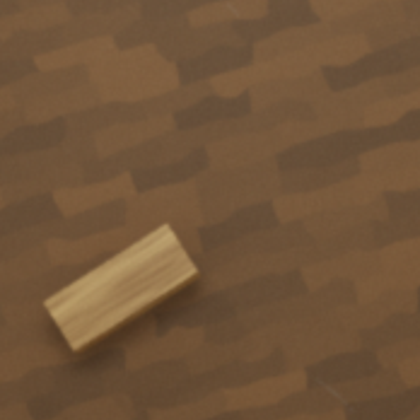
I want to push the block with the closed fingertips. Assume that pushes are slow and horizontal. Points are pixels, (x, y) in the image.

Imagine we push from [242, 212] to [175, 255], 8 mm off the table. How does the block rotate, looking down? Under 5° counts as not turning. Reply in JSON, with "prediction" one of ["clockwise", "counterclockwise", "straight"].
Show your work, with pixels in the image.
In the image, it goes mostly left.
The center of mass is at [123, 289].
The push's line passes through the center of mass.
Pushing left, through the center of mass, slides it with almost no turn.
Answer: {"prediction": "straight"}
